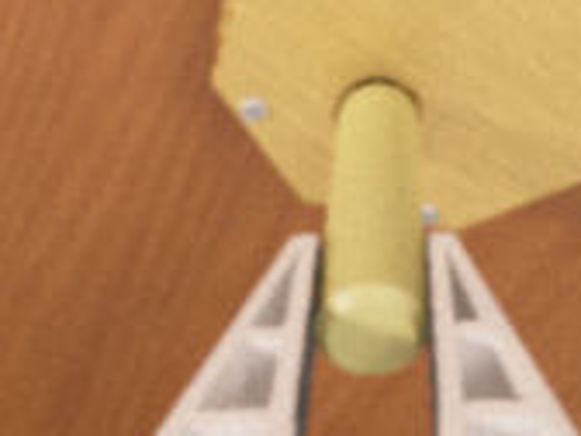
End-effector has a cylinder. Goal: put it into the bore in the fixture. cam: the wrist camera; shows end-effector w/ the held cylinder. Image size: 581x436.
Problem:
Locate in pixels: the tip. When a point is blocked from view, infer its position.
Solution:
x=378, y=116

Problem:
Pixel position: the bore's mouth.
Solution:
x=377, y=111

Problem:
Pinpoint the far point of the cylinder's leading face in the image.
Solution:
x=380, y=142

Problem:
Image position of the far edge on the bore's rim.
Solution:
x=380, y=140

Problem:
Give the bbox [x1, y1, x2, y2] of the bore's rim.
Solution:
[339, 81, 415, 140]

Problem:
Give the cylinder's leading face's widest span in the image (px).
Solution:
59 px

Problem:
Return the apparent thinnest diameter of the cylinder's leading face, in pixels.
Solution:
52 px

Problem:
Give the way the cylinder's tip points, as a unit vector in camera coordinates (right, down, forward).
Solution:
[-0.08, -0.41, 0.91]

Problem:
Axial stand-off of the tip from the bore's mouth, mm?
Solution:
3.4 mm

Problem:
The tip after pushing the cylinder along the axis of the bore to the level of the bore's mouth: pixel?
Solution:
x=377, y=107

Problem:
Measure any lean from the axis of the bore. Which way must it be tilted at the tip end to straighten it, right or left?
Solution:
left

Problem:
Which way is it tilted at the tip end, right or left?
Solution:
right

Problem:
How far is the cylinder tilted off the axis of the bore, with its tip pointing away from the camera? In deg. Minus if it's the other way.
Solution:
13
